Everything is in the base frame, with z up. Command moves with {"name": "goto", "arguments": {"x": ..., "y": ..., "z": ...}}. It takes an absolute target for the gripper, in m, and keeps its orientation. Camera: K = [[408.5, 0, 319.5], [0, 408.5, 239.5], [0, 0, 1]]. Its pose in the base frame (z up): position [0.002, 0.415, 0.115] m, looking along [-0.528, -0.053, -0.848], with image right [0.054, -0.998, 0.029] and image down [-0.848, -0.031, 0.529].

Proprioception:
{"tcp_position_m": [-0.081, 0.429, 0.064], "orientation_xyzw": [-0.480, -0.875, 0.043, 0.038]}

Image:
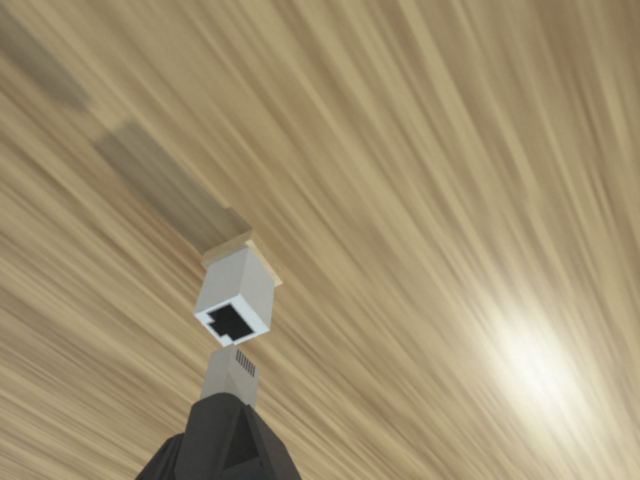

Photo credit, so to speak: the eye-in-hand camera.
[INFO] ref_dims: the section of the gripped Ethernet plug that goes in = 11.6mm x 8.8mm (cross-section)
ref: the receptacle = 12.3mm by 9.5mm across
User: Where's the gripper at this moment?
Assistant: [-0.081, 0.429, 0.064]

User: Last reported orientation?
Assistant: [-0.480, -0.875, 0.043, 0.038]

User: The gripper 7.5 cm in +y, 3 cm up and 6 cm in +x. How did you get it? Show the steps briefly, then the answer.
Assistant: Now at [-0.081, 0.429, 0.064]
Move by [0.060, 0.075, 0.030]
x: -0.081 + 0.060 = -0.021
y: 0.429 + 0.075 = 0.504
z: 0.064 + 0.030 = 0.094
So: {"name": "goto", "arguments": {"x": -0.021, "y": 0.504, "z": 0.094}}

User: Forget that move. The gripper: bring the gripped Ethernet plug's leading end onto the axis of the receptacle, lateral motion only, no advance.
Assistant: {"name": "goto", "arguments": {"x": -0.081, "y": 0.432, "z": 0.064}}
